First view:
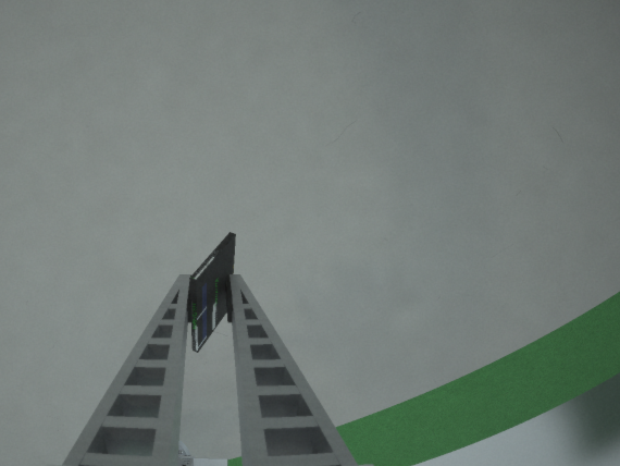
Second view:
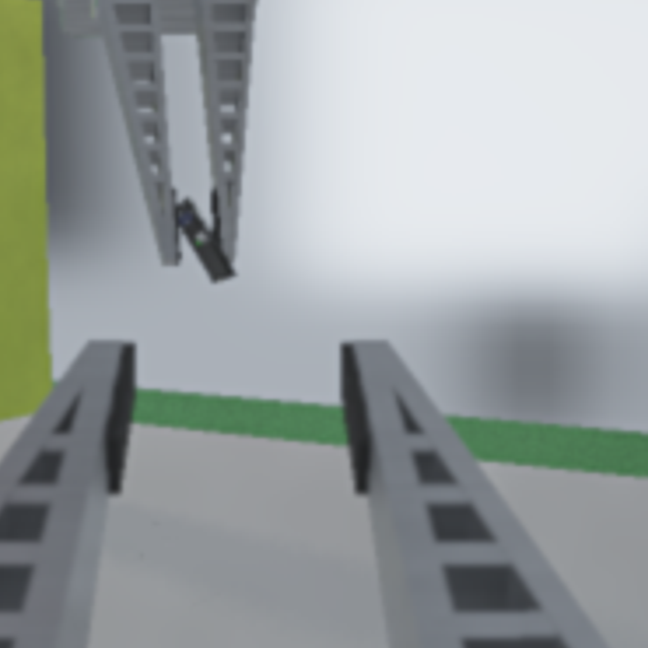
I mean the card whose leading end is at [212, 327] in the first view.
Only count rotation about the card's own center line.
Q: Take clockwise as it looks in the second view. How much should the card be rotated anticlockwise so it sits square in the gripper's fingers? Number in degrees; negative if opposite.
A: -28.8
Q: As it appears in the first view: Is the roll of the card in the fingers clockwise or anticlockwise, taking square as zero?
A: clockwise
